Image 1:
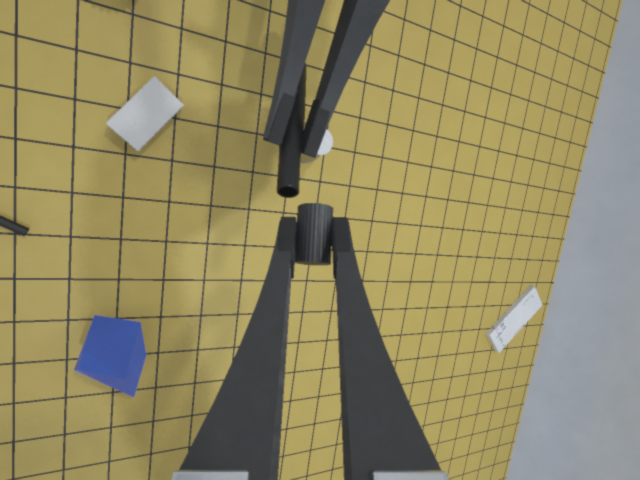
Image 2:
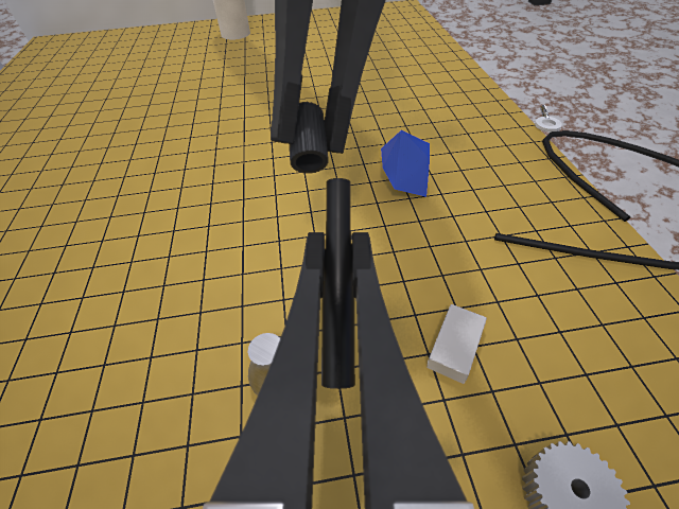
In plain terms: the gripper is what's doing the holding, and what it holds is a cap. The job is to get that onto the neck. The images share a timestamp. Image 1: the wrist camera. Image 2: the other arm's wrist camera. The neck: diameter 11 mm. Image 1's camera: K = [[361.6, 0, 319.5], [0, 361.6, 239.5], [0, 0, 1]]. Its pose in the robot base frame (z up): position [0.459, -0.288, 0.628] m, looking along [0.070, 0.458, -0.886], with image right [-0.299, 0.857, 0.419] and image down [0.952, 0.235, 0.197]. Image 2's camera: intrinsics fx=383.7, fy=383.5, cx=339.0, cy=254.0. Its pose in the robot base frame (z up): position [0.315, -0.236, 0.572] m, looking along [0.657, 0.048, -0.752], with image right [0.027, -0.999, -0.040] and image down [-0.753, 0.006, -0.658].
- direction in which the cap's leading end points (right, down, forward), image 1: [0.05, -0.98, 0.17]
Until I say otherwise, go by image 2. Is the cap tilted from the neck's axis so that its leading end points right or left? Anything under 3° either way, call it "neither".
right
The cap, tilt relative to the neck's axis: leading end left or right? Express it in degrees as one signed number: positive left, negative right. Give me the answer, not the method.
-5
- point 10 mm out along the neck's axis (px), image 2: (338, 160)
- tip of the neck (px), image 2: (338, 181)
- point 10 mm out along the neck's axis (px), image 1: (286, 209)
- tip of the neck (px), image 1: (287, 192)
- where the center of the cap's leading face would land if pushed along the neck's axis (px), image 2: (309, 178)
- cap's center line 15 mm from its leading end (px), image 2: (307, 135)
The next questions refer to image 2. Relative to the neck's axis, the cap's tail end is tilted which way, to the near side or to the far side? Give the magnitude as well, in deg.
17° to the far side
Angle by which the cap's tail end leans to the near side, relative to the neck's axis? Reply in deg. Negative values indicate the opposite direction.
-17
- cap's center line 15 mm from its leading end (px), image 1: (313, 238)
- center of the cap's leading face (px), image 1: (315, 207)
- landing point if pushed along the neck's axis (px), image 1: (315, 194)
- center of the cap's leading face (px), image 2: (309, 162)
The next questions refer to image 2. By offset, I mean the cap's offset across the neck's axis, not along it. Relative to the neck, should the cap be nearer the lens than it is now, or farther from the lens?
Farther
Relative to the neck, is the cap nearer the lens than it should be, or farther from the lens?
Nearer
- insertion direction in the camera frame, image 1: [0.00, -0.89, 0.45]
